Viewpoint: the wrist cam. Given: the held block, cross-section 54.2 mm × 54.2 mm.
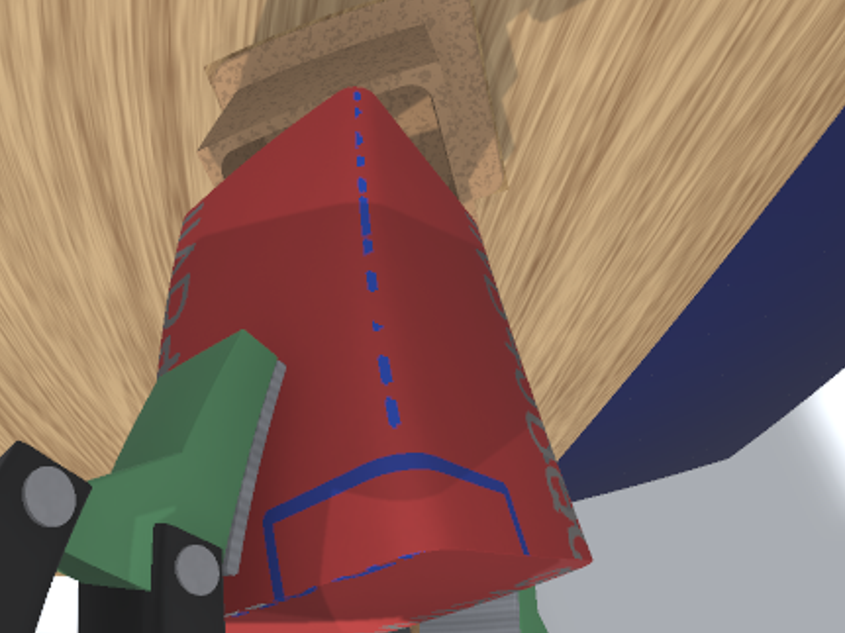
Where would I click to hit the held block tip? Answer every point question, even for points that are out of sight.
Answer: x=333, y=226
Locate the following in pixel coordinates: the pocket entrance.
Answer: x=352, y=210
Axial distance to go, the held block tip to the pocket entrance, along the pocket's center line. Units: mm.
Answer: 14 mm
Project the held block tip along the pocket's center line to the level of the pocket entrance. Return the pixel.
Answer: x=335, y=197
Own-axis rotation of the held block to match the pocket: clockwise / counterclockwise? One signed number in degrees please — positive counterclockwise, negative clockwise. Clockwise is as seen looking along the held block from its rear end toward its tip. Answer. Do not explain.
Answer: -17
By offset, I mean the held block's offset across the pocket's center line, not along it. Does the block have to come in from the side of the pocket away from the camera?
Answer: No
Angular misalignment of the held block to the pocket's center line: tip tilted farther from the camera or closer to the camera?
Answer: closer
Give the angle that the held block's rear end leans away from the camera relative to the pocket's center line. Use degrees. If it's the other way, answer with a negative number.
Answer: 10
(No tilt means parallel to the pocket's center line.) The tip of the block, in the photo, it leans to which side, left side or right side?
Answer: left
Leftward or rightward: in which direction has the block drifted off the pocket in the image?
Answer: Leftward
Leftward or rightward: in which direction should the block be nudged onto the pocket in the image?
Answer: Rightward
